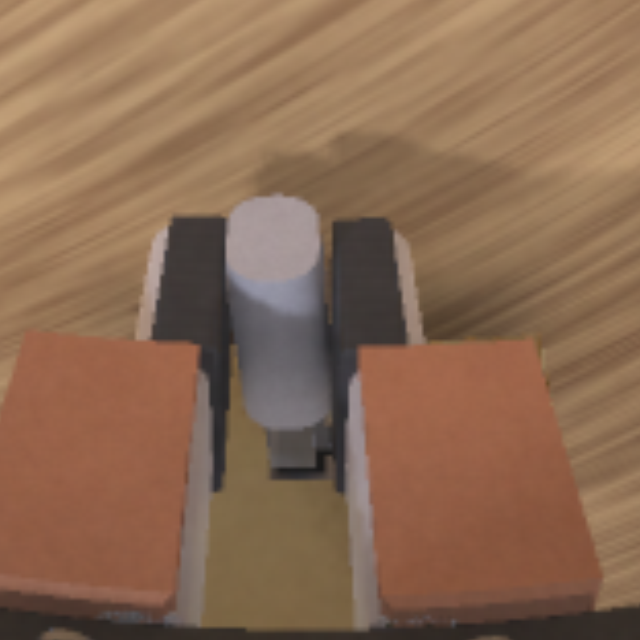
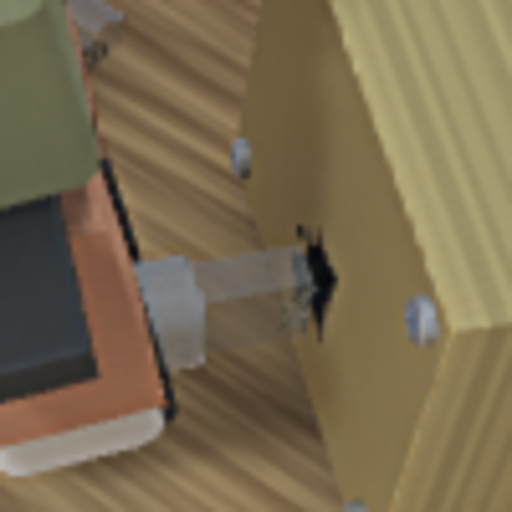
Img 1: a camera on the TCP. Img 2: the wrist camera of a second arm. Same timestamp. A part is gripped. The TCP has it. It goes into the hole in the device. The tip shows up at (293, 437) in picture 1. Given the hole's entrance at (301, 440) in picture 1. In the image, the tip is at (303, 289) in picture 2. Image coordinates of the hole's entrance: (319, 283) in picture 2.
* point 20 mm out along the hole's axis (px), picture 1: (299, 378)
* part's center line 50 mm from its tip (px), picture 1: (272, 237)
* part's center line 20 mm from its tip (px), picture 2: (156, 317)
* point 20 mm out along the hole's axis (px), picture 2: (172, 303)
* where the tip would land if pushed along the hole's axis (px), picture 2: (322, 286)
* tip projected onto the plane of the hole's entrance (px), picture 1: (293, 444)
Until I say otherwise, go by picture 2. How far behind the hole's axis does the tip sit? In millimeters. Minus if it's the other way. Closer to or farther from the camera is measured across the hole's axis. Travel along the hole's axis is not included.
-1.3
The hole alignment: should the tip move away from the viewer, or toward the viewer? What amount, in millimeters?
away, 1.3 mm
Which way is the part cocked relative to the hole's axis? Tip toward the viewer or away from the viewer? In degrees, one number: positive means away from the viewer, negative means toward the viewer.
-1
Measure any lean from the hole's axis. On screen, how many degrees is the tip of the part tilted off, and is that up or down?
3°, up
